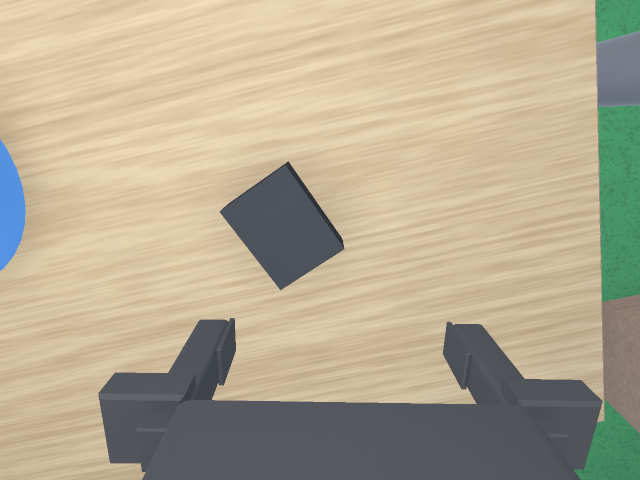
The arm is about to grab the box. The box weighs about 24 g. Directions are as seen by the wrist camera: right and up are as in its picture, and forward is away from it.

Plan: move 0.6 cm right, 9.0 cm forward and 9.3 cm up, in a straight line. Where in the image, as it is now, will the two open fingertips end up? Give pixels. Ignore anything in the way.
[277, 143] and [406, 146]

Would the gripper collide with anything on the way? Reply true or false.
false

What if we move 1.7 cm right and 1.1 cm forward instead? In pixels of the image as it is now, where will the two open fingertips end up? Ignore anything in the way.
[284, 327] and [479, 331]

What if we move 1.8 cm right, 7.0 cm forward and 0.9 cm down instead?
[295, 320] and [436, 323]

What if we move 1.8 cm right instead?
[283, 334] and [491, 337]

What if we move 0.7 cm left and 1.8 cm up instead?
[215, 287] and [424, 290]
